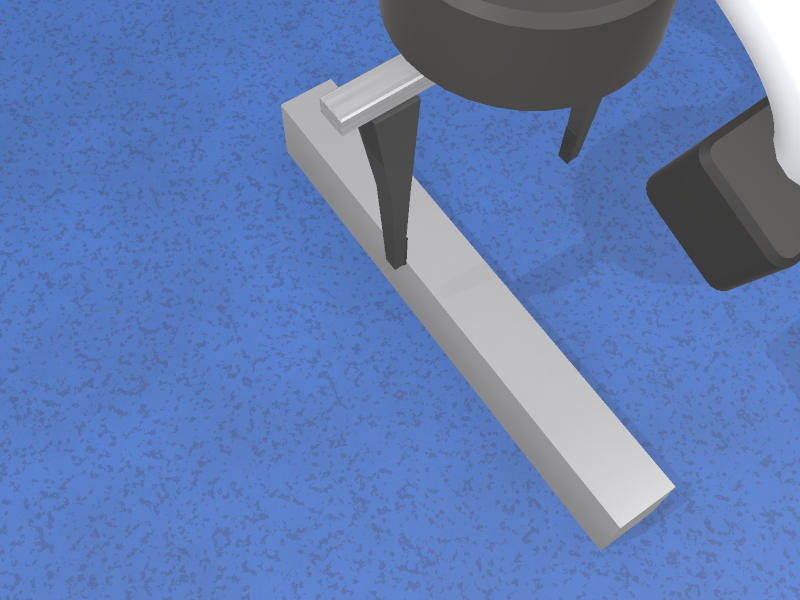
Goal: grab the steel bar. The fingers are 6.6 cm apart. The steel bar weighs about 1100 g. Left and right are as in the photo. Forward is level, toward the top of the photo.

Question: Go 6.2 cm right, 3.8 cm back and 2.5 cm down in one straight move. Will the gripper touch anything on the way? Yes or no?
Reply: No
